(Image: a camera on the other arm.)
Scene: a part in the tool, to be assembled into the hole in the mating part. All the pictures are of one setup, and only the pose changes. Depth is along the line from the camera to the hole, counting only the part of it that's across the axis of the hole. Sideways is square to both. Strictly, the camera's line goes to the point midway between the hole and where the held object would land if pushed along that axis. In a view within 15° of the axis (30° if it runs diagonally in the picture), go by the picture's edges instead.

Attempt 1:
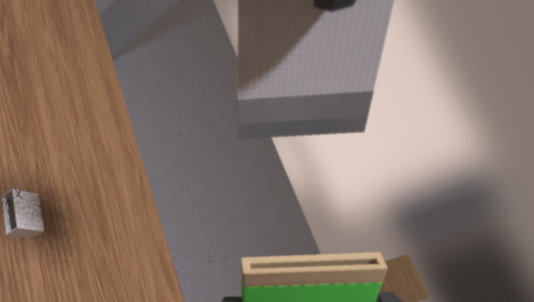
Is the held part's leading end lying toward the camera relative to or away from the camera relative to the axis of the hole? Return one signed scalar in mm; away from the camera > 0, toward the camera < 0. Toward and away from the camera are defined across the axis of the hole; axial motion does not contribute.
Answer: 16

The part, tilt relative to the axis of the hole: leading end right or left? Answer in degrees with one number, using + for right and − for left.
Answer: 0

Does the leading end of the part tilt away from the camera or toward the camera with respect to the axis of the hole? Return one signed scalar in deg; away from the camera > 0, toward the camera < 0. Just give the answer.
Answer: -1

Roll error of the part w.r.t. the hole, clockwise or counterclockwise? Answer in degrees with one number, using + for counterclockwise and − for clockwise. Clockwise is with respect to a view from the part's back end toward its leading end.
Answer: -1

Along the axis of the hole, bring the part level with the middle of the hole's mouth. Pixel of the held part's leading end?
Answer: x=290, y=215

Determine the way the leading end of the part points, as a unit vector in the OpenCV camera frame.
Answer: [0.09, 0.77, 0.63]

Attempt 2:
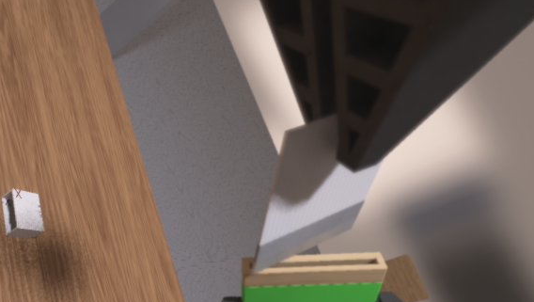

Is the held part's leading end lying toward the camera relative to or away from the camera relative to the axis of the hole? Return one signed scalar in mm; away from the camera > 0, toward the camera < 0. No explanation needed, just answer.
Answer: -1

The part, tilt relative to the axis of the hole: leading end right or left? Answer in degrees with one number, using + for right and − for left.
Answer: -7

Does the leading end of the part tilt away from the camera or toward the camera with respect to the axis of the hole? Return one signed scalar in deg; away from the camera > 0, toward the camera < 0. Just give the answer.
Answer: 4

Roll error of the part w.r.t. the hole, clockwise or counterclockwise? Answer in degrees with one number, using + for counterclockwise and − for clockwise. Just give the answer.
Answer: 29

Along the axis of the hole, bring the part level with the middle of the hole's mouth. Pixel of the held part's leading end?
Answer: x=301, y=263

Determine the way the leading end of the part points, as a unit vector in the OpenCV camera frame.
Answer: [-0.01, 0.69, 0.72]

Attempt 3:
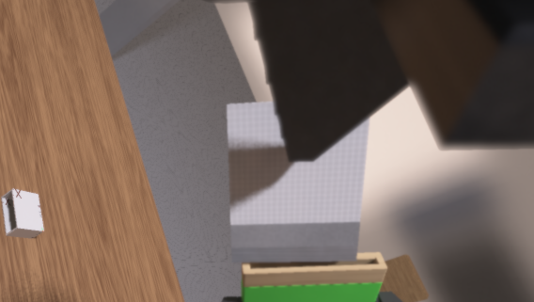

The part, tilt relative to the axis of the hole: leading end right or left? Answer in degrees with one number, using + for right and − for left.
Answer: 6

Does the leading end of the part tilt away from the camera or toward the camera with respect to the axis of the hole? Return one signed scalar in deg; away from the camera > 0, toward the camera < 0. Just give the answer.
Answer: -18

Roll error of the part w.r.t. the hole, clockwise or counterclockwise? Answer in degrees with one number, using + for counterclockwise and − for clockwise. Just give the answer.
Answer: -3

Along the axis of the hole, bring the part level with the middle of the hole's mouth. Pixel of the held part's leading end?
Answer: x=292, y=264

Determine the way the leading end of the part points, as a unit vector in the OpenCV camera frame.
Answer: [0.08, 0.93, 0.36]

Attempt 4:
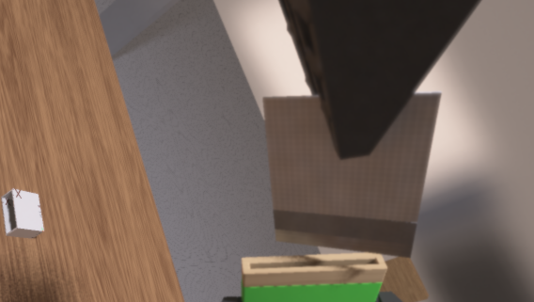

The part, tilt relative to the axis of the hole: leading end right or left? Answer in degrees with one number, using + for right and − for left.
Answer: 8

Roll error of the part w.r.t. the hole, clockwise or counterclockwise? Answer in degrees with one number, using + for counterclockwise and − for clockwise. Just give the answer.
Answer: -22

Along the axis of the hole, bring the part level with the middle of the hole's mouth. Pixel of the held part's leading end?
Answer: x=335, y=262

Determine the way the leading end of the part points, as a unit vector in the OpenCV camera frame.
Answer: [0.21, 0.77, 0.60]

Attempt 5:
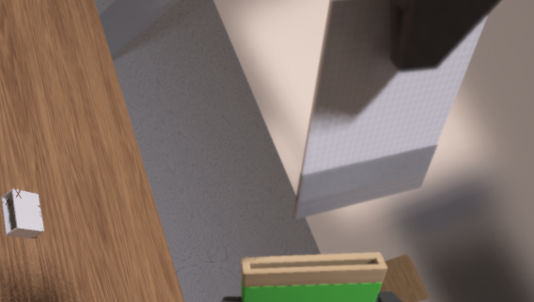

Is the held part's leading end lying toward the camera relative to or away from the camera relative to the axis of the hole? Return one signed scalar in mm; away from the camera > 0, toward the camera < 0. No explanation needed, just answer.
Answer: -1

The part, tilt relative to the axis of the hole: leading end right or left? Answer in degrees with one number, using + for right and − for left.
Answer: -1

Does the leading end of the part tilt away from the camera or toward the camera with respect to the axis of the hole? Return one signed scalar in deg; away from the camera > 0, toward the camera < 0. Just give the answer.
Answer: -3

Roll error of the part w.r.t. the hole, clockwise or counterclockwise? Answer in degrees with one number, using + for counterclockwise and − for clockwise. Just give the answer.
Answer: 20

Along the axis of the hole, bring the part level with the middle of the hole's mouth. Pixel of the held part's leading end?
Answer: x=340, y=273

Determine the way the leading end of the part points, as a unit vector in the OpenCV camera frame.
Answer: [0.04, 0.79, 0.61]

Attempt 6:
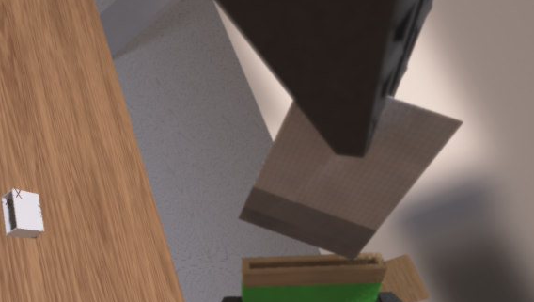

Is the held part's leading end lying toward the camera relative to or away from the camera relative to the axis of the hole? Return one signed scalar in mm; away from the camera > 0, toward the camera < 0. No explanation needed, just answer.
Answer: 2

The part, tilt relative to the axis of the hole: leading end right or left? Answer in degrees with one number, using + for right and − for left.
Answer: -18

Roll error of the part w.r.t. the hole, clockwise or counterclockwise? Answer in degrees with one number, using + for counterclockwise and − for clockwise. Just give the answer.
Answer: -13

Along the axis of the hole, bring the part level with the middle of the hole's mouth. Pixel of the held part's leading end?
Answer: x=293, y=254

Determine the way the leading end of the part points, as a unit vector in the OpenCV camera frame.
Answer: [-0.24, 0.73, 0.64]

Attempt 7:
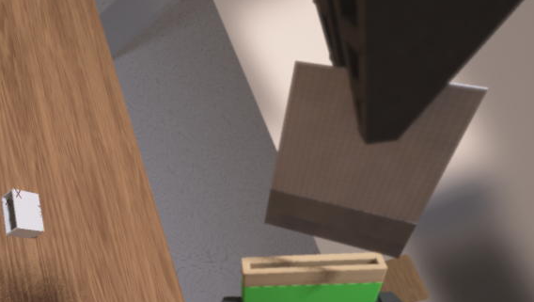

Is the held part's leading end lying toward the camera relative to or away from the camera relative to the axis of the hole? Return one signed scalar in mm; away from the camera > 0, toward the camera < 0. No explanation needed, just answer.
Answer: 0

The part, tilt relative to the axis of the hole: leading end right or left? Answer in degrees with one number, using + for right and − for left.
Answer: -5

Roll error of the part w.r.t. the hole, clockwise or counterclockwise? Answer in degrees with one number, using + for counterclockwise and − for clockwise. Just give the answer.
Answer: -21

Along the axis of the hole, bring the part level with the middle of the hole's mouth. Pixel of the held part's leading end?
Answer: x=322, y=266

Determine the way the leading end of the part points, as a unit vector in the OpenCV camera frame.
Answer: [0.00, 0.76, 0.65]

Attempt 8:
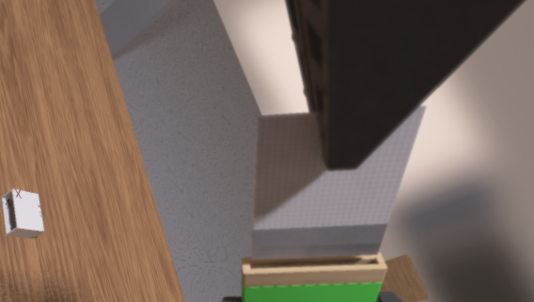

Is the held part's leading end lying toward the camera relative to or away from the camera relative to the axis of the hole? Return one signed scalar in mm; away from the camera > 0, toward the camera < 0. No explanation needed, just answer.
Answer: 0

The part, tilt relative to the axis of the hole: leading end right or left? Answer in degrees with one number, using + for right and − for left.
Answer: 0

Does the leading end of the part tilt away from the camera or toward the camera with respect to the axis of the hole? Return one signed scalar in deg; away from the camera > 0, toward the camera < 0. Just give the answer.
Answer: 0

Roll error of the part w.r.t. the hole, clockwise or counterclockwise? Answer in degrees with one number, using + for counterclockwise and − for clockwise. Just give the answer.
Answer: 0

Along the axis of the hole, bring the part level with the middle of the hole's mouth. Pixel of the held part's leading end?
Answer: x=312, y=263

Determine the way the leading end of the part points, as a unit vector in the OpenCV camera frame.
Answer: [0.09, 0.76, 0.65]
